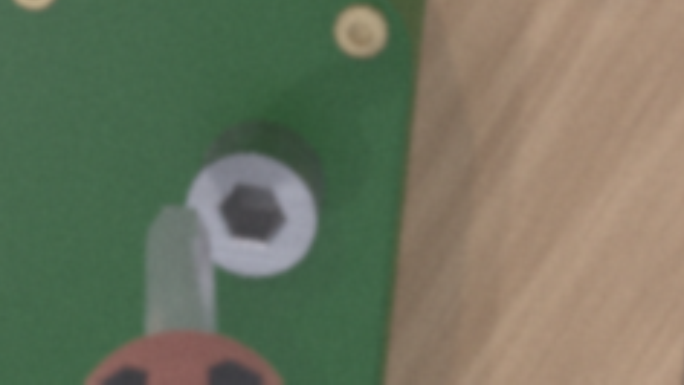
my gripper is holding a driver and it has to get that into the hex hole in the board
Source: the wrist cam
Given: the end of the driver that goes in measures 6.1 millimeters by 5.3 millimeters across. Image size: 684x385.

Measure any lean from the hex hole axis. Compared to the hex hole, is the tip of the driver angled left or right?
Left.
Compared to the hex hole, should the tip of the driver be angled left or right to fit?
Right.
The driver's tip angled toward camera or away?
away
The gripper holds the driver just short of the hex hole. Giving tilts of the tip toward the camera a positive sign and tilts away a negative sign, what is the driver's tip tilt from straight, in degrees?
-12°
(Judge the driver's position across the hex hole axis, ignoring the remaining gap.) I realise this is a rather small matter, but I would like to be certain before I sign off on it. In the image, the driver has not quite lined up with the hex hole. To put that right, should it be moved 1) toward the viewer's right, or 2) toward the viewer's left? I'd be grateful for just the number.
1
